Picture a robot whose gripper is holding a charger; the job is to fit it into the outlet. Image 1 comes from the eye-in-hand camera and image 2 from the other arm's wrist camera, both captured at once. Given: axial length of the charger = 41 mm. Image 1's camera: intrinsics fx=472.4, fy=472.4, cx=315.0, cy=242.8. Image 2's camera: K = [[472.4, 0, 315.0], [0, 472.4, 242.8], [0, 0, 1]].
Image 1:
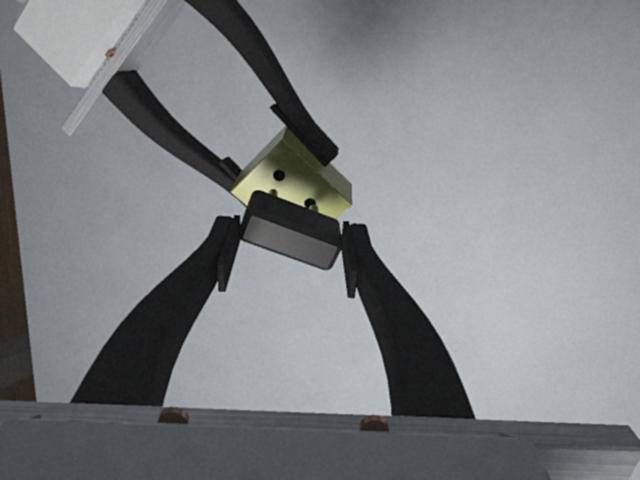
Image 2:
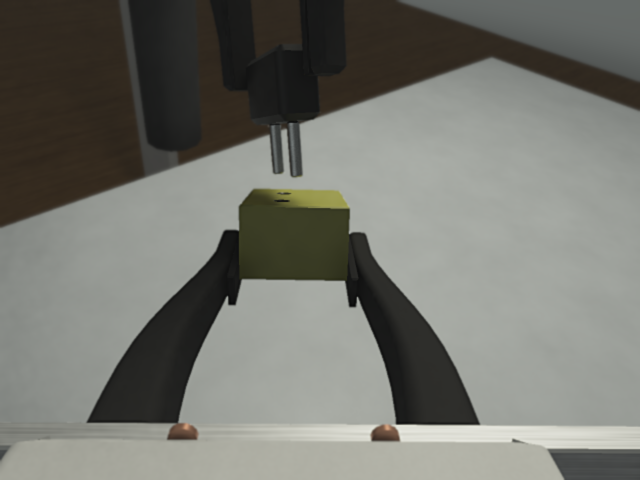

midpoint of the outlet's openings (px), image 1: (294, 189)
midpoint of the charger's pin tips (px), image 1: (293, 201)
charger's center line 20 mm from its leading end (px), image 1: (292, 219)
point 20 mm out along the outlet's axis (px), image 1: (290, 209)
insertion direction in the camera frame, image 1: [0.05, -0.50, 0.86]
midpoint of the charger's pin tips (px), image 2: (287, 175)
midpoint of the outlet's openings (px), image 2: (283, 196)
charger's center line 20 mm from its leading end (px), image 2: (282, 116)
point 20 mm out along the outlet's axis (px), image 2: (283, 139)
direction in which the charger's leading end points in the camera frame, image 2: [0.06, 0.97, 0.23]
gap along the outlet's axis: 7.6 mm
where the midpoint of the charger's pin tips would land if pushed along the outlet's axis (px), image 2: (287, 196)
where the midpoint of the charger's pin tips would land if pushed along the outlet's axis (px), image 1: (295, 194)

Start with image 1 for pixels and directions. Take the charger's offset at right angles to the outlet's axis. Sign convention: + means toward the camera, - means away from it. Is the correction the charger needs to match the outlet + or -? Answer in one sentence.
The correction is +.

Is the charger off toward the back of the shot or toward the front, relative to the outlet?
Toward the back

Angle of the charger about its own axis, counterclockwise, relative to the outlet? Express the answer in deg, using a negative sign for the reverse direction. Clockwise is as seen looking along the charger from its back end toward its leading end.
22

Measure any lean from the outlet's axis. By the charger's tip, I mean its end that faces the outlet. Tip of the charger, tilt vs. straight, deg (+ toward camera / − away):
-4°

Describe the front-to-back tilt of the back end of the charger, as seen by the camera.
Leaning toward the camera

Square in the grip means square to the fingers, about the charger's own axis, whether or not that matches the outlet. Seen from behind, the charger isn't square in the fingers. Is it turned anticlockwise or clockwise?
clockwise

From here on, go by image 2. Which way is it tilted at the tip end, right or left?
right

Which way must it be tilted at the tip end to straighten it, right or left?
left
